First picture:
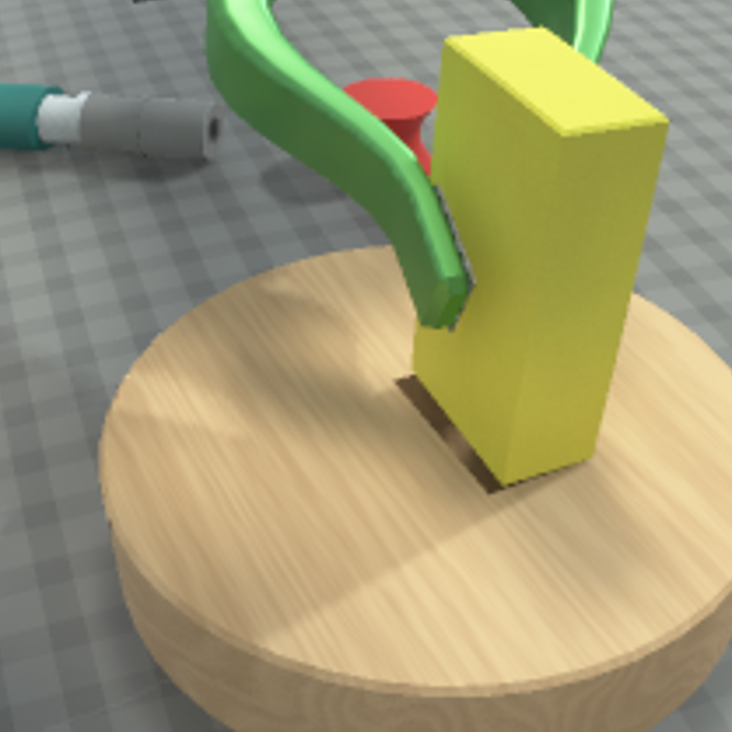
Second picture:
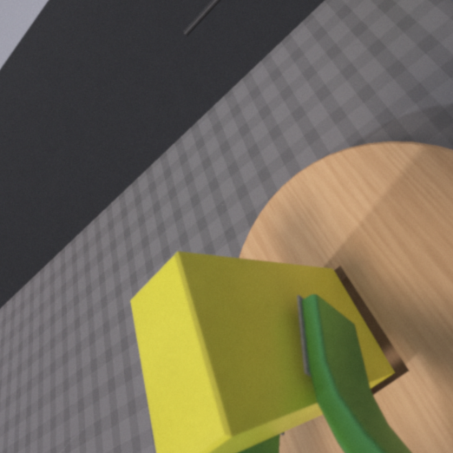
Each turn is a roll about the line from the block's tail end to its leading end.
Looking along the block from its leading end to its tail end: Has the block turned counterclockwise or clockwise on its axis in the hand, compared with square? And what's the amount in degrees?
7° clockwise
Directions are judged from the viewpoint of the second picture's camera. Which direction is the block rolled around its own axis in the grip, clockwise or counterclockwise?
Counterclockwise
